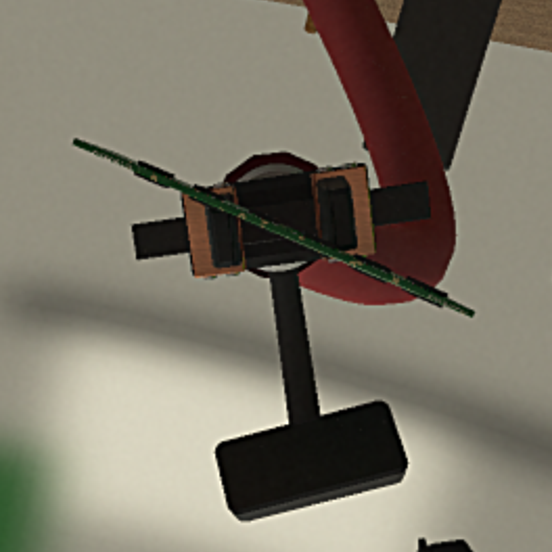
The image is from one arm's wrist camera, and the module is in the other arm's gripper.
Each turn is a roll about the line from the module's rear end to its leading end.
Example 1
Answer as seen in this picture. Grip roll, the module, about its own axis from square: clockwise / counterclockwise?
clockwise

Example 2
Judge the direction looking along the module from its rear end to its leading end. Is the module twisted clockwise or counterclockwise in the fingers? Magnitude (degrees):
31.5 degrees counterclockwise
